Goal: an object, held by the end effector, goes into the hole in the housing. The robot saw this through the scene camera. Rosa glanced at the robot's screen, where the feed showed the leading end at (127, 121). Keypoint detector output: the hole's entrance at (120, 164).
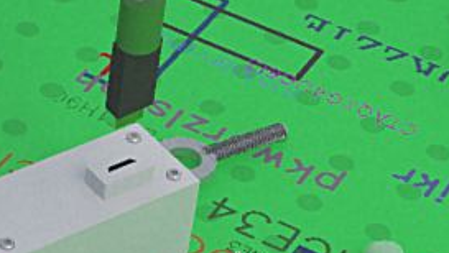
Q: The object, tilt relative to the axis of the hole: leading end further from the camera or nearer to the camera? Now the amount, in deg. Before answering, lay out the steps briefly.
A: Leading end at (127, 121)
30 mm back along its center line: (137, 41)
If it were straight, that would be at (139, 36)
The difference has a component of 4.4 px nearer to the camera
At about 2.22 px/mm, that's 4.4 / 2.22 = 2.0 mm
Its rear end leans asin(2.0 / 30) = 4° that way, so its leading end points further from the camera
So: further, 4 degrees

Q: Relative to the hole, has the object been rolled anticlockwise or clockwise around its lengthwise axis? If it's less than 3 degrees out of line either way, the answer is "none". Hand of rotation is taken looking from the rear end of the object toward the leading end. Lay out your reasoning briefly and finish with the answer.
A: Across its leading end, its midline runs from (114, 127) to (139, 116)
Matched to the hole, that would run from (114, 127) to (139, 116)
So it's rolled about 0°
So: none
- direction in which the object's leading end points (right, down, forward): [-0.04, 0.66, 0.75]
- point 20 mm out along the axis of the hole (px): (128, 110)
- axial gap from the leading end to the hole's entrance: 15.9 mm
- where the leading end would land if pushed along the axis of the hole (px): (121, 164)
